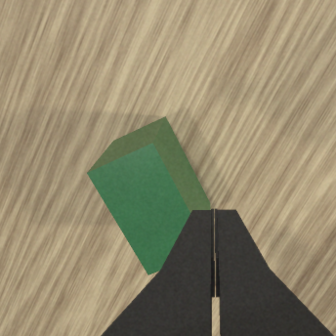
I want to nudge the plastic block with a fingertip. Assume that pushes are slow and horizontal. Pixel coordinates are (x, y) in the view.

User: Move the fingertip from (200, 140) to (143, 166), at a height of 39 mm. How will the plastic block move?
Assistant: It slides, and turns counterclockwise by about 35° (seen from above).
